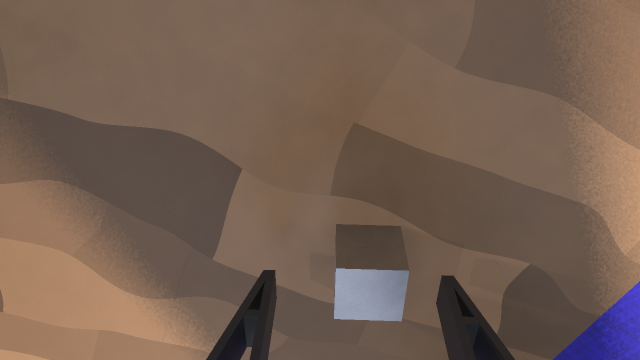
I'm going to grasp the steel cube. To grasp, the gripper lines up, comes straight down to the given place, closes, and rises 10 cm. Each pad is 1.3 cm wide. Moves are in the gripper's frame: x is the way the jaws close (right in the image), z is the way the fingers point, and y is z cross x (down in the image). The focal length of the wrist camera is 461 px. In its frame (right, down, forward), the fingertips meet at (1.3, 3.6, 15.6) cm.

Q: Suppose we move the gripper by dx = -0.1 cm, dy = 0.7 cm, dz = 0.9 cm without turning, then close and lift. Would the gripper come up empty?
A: No

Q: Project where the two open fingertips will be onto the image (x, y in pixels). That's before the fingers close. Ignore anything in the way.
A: (276, 279) and (427, 284)

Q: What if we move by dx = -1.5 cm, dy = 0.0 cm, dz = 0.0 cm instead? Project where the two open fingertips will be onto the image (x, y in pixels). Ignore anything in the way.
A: (232, 282) and (394, 288)
